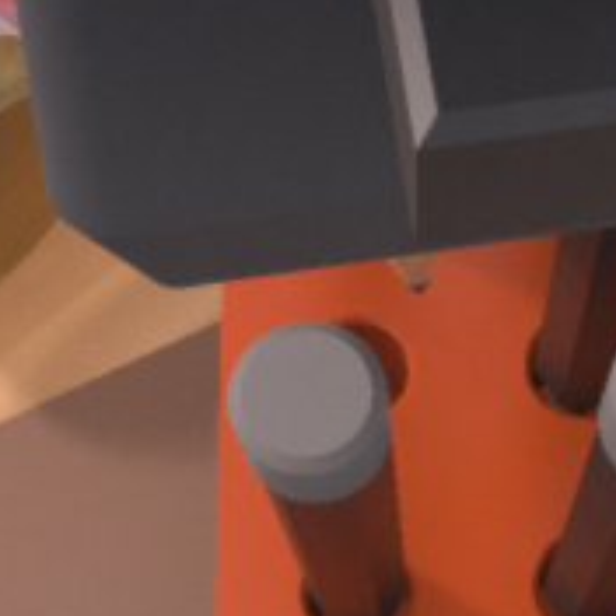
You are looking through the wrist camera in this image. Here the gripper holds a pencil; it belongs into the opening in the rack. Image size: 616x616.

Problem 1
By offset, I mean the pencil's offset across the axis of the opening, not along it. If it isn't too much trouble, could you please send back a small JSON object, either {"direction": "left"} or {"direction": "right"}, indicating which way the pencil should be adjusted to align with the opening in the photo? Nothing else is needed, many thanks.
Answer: {"direction": "left"}
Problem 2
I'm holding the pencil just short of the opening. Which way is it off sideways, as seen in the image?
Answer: Right.
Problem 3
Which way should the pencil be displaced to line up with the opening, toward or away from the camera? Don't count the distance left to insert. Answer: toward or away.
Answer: toward
